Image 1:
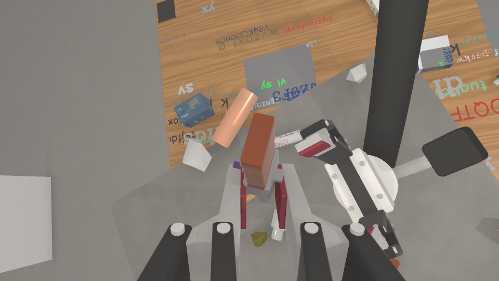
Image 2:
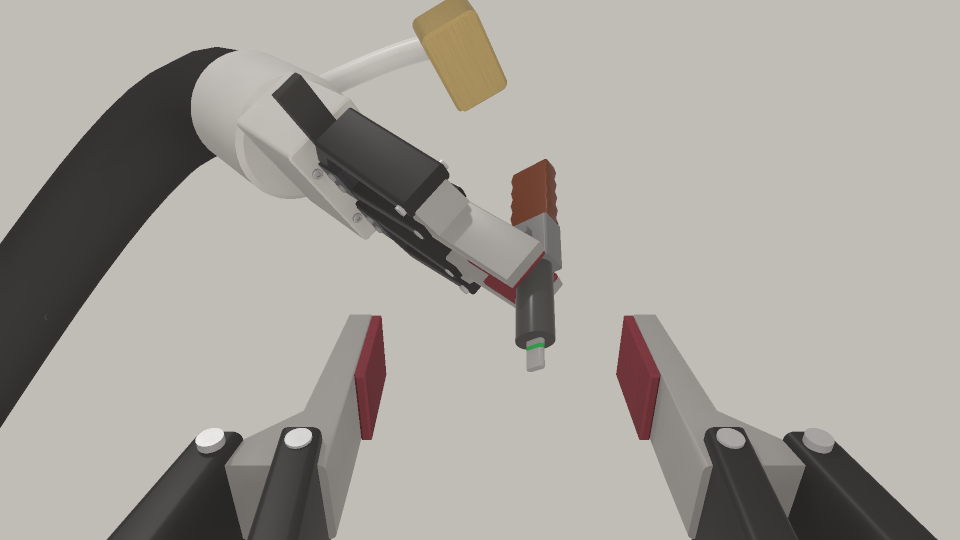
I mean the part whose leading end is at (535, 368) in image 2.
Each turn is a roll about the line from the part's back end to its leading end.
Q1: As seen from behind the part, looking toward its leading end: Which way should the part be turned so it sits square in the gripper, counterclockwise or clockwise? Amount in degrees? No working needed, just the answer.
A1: counterclockwise, 15.7 degrees

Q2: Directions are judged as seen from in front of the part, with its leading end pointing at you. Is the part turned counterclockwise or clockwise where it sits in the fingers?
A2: counterclockwise
